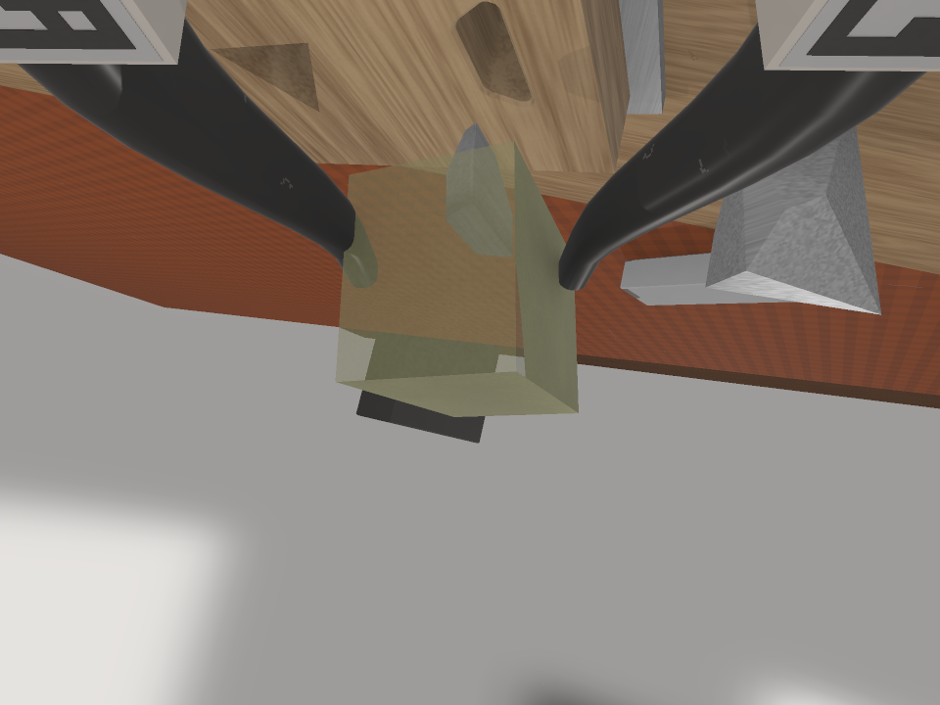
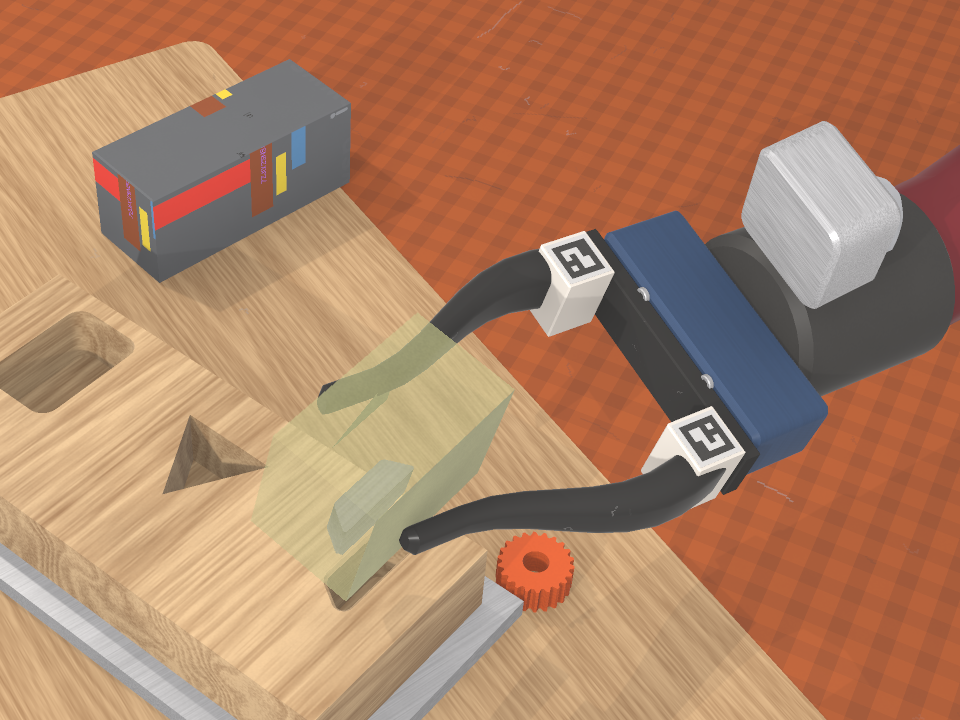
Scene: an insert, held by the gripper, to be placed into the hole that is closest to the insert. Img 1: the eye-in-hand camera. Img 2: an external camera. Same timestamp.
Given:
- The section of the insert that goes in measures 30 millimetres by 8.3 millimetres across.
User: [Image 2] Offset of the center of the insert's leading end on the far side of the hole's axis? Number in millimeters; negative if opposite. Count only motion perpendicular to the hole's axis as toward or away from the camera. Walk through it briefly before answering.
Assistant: Image 2: leading end at (353, 535), hole at (366, 565)
Image 1: leading end at (478, 141), hole at (492, 61)
Let g be the gap along the axis, d the offset away from image 2's camera, and s the offset to the right in image 2
s ≈ -4.1 mm
In image 2 it looks 8.4 mm out along the axis: 0.62 g + 0.79 d + 0.01 s = 8.4
In image 1 it looks 17.6 mm out along the axis: 0.81 g - 0.24 d - 0.53 s = 17.6
Solving: g = 18.0 mm, d = -3.5 mm
Answer: -3.5

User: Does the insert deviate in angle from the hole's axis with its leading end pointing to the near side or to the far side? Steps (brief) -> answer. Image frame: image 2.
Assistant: Leading end at (353, 535)
50 mm back along its center line: (387, 439)
If it were straight, that would be at (356, 415)
The difference has a component of 20.5 px to the near side
At about 2.79 px/mm, that's 20.5 / 2.79 = 7.3 mm
Its rear end leans asin(7.3 / 50) = 8° that way, so its leading end points to the far side
Answer: far side

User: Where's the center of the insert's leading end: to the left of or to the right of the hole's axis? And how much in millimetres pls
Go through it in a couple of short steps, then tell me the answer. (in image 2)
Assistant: Leading end at (353, 535), hole at (366, 565)
Gap along the axis ≈ 18.0 mm
Pushed straight in, it lands at (352, 574)
Its miss has a component of 14.0 px left
Scale that way ≈ 3.42 px/mm
Offset = 14.0 / 3.42 = 4.1 mm
Answer: left, 4.1 mm

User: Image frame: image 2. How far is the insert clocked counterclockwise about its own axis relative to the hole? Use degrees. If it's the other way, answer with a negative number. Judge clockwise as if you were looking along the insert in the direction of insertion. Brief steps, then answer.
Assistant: Across its leading end, its midline runs from (347, 530) to (358, 539)
Matched to the hole, that would run from (348, 530) to (358, 539)
So it's rolled about 1° counterclockwise
Answer: +1

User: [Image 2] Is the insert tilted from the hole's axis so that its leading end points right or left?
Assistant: left
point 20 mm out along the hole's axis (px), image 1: (473, 137)
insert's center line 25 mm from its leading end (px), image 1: (478, 237)
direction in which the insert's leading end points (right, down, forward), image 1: [0.01, -0.97, 0.23]
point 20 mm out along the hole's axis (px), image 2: (368, 521)
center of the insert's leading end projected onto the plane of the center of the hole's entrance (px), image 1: (494, 76)

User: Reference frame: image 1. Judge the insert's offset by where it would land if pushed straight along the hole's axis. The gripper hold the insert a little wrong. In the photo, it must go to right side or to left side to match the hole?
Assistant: Left side

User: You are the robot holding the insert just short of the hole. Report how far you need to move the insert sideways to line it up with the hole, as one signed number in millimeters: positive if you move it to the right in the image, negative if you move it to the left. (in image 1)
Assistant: -1.5 mm

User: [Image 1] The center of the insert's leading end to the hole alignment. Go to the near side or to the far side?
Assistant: near side
